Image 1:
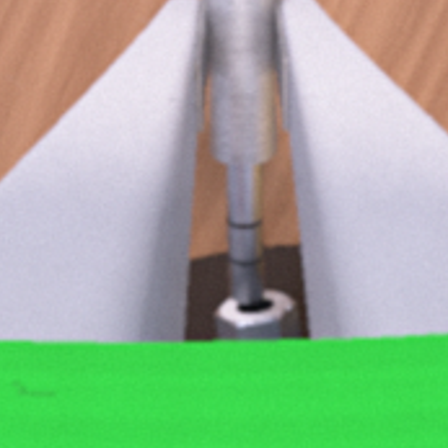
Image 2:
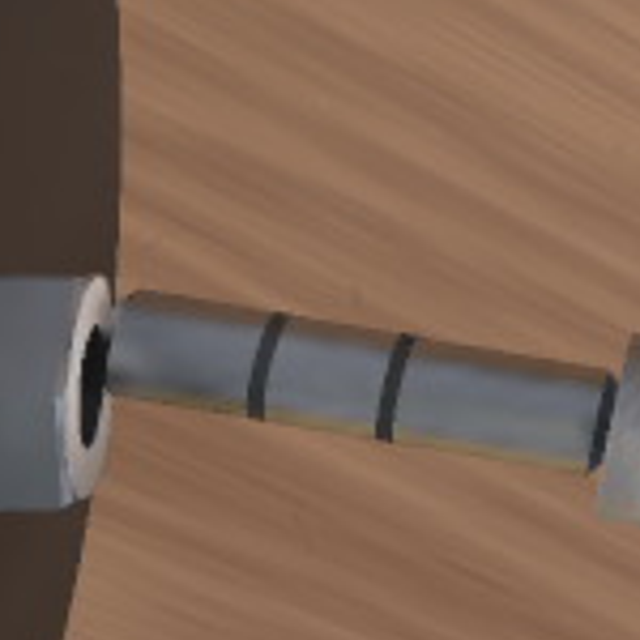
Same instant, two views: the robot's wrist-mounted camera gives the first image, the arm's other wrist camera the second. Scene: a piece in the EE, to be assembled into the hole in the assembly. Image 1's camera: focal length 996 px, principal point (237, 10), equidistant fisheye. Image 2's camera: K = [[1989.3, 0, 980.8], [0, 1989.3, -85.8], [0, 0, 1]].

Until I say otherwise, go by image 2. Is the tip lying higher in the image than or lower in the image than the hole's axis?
Higher
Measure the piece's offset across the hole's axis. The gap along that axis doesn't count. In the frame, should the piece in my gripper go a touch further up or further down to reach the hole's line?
down
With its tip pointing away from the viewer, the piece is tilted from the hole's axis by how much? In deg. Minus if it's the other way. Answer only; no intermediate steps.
4.7
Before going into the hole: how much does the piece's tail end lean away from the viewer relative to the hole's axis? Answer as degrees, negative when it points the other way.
-4.7
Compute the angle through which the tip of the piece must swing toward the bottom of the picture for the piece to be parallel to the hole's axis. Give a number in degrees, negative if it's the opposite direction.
11.0
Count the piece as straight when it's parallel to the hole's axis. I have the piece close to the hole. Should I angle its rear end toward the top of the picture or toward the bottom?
Top
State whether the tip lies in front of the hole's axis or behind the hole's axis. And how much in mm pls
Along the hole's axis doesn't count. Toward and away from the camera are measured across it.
Behind, 1.6 mm
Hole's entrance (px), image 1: (255, 306)
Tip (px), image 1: (246, 298)
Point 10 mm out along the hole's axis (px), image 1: (247, 255)
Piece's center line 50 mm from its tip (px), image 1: (241, 38)
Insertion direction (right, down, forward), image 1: [0.14, 0.98, 0.13]
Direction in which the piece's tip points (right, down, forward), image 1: [0.02, 0.95, 0.30]
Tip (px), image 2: (110, 339)
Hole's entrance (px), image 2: (91, 386)
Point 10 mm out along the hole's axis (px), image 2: (272, 382)
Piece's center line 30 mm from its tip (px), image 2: (613, 424)
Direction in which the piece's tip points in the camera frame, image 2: [-0.98, -0.19, -0.09]
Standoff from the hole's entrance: 0.6 mm
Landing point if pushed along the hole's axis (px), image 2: (99, 339)
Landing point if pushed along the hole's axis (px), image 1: (246, 301)
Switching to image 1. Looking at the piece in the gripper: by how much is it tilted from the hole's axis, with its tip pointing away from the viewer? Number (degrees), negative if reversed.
10.1
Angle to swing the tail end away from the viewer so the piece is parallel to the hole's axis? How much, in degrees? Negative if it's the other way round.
10.1
